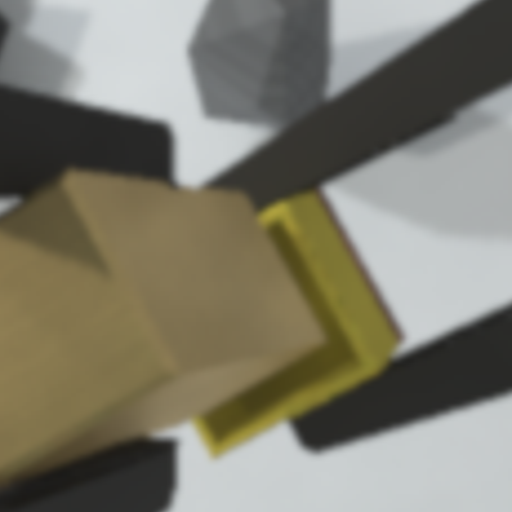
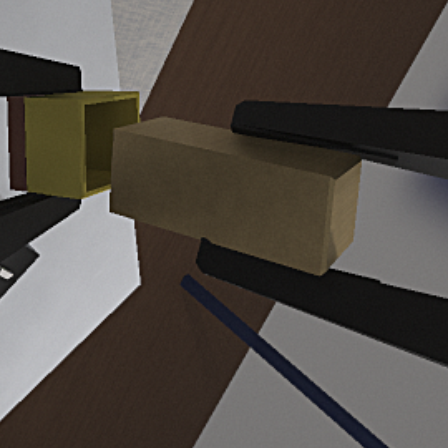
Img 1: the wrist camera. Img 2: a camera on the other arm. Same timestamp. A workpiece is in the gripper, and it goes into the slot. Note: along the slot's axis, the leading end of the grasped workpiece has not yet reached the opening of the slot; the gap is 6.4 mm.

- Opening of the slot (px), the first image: x=248, y=332
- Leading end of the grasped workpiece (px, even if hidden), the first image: x=214, y=309
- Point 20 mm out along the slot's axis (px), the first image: x=204, y=361
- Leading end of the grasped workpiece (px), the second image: x=135, y=161
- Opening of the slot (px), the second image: x=113, y=142
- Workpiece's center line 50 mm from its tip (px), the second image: x=328, y=208
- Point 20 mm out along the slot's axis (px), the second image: x=180, y=147
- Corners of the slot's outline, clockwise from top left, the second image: x=84, y=104, x=137, y=97, x=138, y=174, x=86, y=192
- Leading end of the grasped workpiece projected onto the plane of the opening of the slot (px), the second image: x=114, y=159
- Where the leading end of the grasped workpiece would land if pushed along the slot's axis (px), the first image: x=228, y=301

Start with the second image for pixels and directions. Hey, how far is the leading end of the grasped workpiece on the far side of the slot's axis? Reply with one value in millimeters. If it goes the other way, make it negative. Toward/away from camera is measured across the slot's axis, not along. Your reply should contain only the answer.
1.2

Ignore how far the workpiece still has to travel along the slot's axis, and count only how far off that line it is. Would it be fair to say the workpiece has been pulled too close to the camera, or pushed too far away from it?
pushed

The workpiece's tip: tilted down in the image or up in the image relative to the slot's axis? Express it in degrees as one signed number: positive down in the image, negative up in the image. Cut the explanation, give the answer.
-7

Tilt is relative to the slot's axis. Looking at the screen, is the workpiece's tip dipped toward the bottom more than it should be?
No

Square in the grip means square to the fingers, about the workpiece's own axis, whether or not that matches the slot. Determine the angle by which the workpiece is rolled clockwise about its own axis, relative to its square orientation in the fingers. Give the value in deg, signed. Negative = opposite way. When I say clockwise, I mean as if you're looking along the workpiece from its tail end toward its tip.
-30

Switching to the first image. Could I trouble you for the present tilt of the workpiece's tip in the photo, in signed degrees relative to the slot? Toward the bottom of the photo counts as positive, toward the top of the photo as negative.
+6°

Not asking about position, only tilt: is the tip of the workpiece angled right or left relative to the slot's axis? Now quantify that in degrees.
Right, 3 degrees

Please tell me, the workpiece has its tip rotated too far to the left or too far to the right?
Too far to the right.

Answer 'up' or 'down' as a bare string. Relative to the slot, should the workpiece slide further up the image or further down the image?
down

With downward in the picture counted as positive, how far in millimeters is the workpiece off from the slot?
-3.7 mm
